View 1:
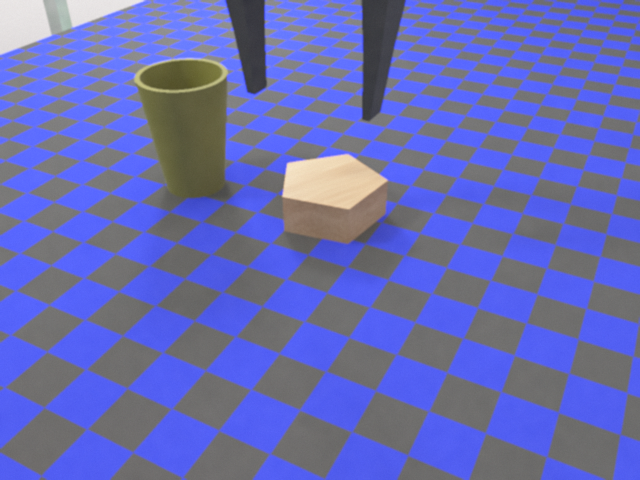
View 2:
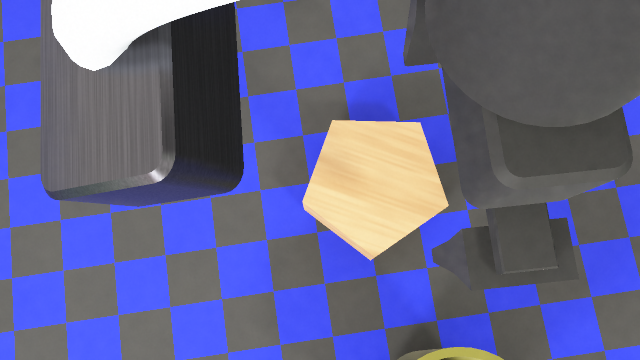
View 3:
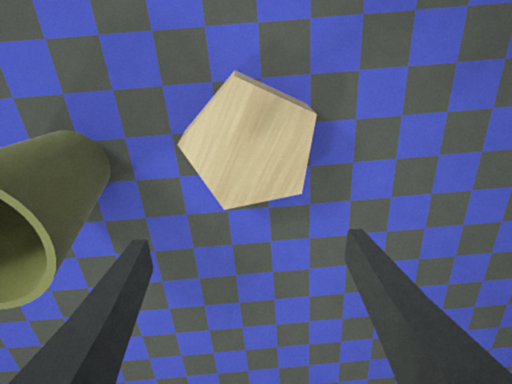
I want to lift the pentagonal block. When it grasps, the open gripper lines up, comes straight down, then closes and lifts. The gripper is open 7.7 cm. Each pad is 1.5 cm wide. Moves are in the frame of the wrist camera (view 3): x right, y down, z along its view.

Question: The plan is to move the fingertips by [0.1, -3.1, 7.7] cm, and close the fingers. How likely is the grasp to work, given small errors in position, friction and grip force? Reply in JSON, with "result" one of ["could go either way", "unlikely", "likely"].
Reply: {"result": "likely"}
